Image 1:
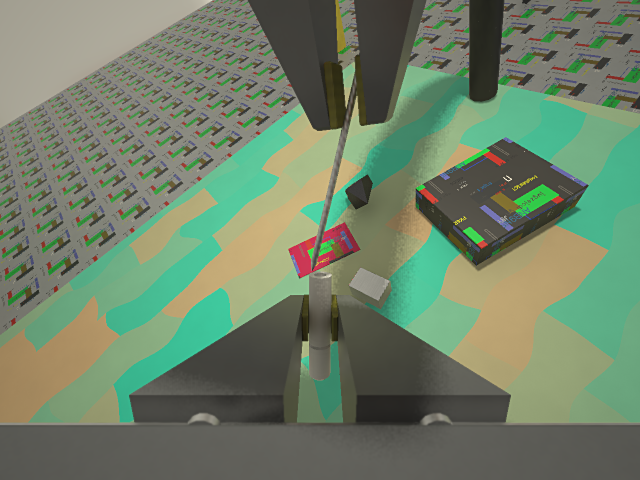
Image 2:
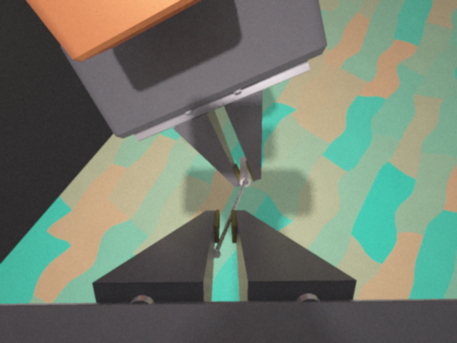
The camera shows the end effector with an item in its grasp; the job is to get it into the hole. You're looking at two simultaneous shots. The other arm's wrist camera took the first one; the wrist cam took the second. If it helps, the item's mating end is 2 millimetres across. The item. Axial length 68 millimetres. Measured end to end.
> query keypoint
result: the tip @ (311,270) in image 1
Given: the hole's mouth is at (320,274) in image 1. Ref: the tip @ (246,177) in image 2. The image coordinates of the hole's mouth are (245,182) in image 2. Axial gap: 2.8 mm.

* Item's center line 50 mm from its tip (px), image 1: (350,106)
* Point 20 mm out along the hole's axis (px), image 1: (320,216)
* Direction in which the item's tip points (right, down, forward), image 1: [-0.22, 0.94, 0.27]
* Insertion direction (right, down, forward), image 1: [-0.01, 0.98, 0.19]
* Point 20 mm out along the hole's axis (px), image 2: (246,198)
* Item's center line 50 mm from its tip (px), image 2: (227,225)
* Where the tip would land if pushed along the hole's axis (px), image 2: (246,175)
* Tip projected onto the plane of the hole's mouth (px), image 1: (311,279)
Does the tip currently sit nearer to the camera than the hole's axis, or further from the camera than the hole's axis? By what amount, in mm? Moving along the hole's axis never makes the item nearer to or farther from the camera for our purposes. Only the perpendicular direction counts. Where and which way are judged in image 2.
Nearer, 5.4 mm
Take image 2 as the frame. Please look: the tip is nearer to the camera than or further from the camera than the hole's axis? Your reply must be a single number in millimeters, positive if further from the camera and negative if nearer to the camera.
-5.4
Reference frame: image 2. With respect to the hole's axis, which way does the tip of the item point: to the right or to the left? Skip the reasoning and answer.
Right
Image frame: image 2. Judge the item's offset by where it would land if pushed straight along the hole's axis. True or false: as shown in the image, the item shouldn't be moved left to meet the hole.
False
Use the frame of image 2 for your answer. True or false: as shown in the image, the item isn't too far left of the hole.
True
